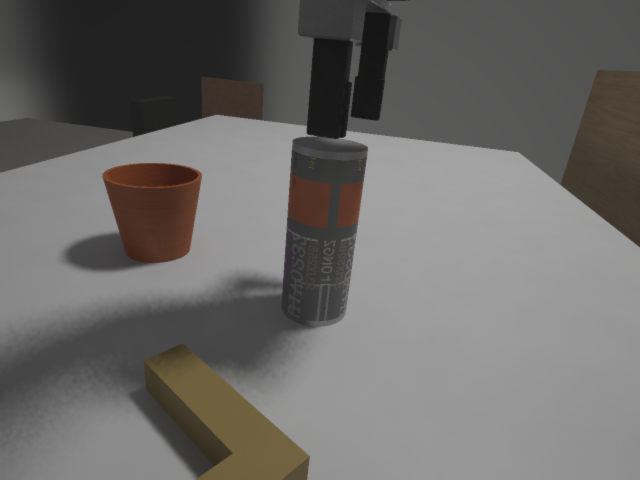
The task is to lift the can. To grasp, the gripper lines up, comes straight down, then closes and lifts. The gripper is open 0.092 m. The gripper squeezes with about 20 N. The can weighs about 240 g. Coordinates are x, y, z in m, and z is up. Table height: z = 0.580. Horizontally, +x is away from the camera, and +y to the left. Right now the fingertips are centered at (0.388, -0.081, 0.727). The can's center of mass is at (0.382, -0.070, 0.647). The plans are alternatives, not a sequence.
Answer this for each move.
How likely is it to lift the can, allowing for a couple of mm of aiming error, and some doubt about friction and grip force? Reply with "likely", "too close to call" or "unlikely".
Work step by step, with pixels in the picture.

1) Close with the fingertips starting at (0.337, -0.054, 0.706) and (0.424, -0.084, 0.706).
Open fingertips: (305, 169) and (346, 146)
Their height above the table: 0.126 m
Way in: clear.
The fingers overlap it by 0.008 m from their tips.
Width at the pads: 0.052 m
Once gripped, the pads press on it head-on.
Weight: about 240 g
Center of mass: (321, 232), 0.001 m horizontally from the middle of where it's gripped
The pads can hold that.
Answer: likely

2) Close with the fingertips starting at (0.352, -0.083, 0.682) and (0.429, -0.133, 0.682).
Open fingertips: (346, 203) and (401, 179)
Their height above the table: 0.102 m
Way in: a finger hits the can at (337, 153).
Answer: unlikely
